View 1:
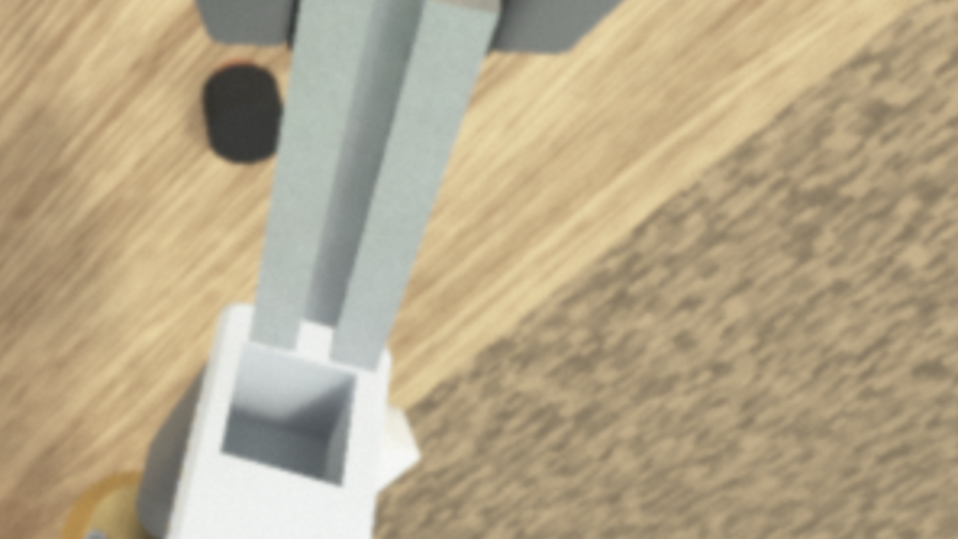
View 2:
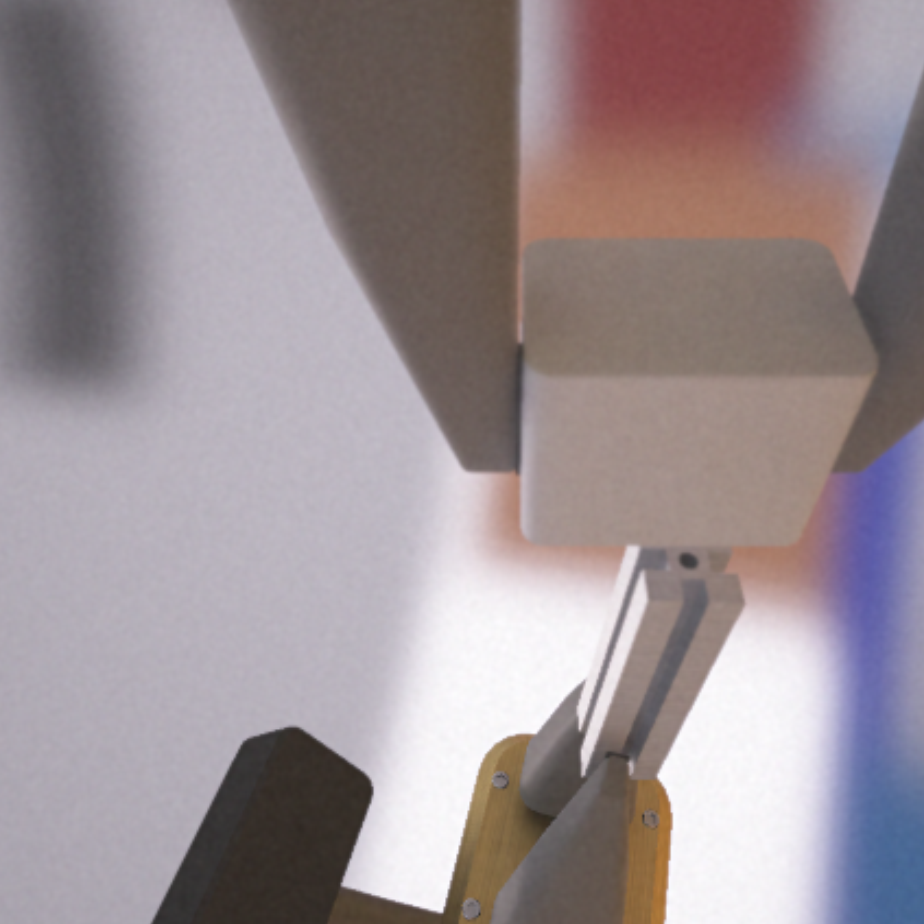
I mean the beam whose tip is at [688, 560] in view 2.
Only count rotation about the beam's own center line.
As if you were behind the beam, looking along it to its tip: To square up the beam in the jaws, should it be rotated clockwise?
No

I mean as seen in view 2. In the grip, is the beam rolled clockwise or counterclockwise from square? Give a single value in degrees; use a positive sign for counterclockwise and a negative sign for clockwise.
12.9

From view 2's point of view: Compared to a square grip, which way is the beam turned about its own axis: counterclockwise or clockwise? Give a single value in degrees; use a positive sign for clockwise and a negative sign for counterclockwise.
-12.9
